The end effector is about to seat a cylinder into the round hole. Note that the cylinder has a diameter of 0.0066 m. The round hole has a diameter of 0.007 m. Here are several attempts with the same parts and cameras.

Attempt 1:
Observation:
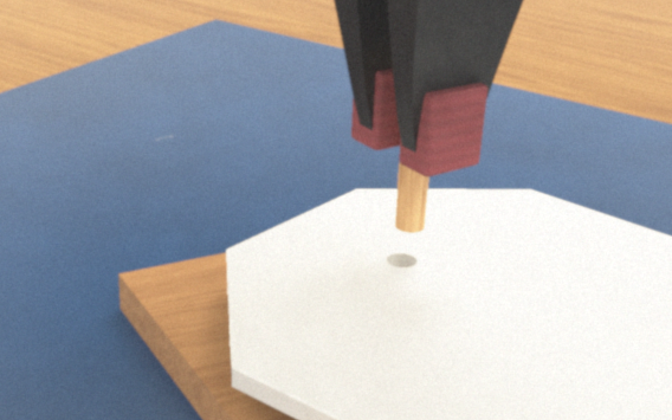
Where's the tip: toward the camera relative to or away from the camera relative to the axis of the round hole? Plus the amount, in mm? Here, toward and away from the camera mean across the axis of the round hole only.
1.1 mm away

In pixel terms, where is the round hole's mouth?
(401, 260)

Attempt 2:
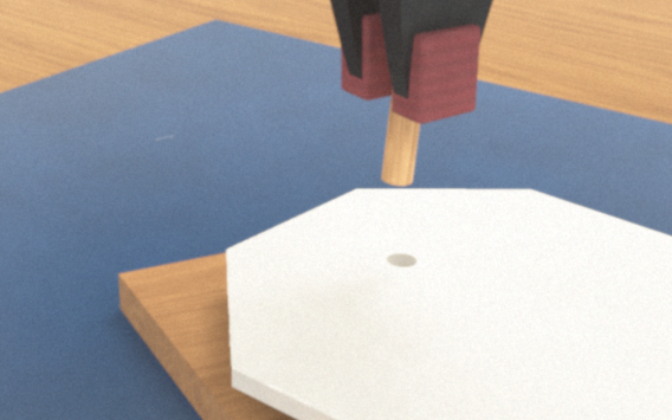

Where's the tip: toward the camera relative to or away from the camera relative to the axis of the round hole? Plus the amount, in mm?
0.1 mm away

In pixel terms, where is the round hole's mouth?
(401, 260)

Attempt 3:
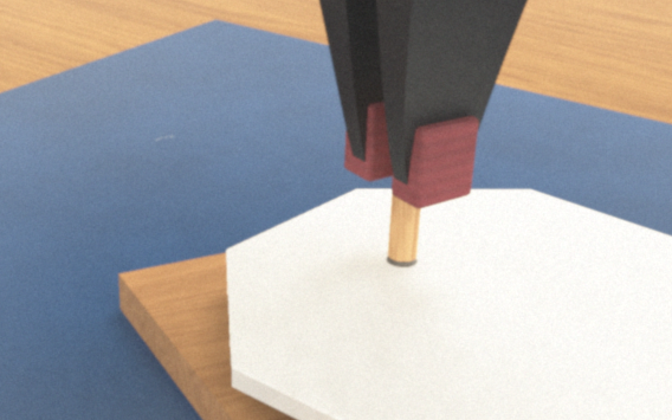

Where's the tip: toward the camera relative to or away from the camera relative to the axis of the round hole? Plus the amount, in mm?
0.0 mm

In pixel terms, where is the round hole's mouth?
(401, 260)

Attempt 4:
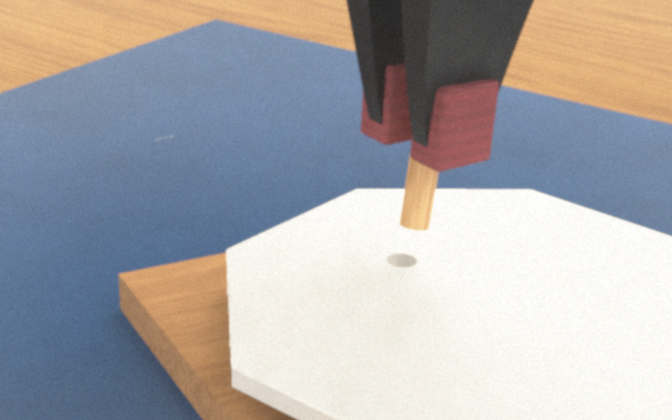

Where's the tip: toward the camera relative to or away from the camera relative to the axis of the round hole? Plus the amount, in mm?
0.5 mm toward

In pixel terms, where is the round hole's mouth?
(401, 260)
